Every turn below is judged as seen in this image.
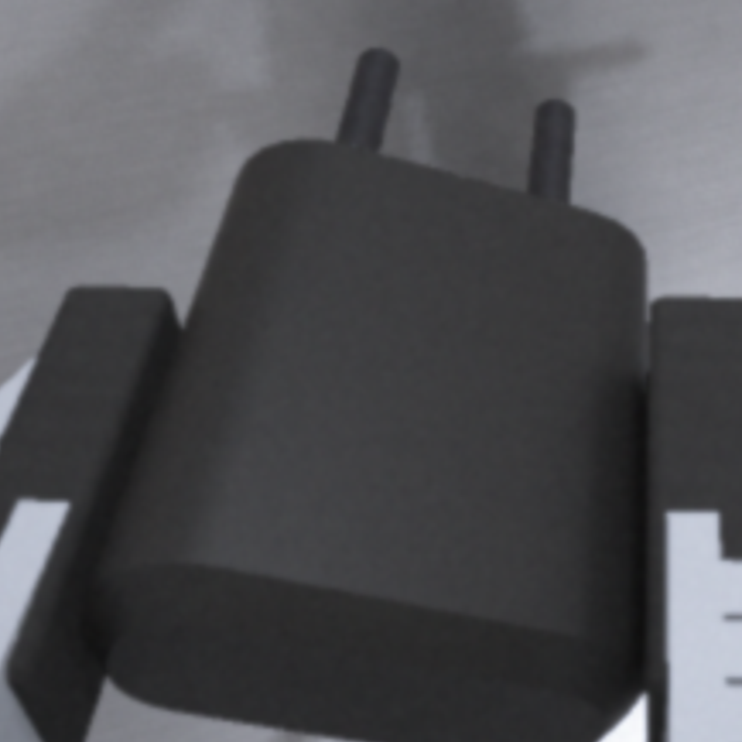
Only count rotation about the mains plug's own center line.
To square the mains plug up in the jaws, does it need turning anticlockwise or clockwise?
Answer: Anticlockwise
